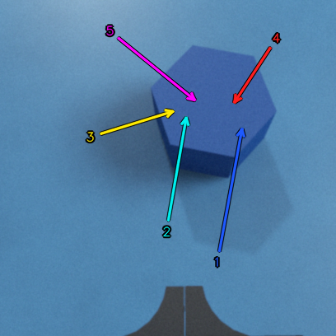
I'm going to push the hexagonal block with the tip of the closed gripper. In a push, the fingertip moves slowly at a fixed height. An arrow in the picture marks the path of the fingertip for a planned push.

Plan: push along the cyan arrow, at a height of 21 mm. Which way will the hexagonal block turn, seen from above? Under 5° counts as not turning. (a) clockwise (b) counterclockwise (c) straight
a
